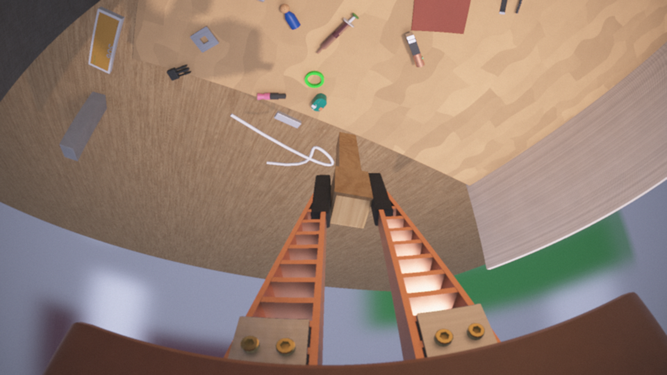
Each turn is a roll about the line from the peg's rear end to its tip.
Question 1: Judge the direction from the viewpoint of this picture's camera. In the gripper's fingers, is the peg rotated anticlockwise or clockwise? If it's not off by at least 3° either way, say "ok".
clockwise

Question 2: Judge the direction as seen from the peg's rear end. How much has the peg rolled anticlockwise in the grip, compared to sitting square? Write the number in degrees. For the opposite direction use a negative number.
-13.2

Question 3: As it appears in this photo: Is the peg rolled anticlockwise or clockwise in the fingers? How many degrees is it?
13.2° clockwise

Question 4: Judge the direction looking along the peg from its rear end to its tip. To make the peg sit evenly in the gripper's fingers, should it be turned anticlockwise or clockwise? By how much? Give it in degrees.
13.2° anticlockwise
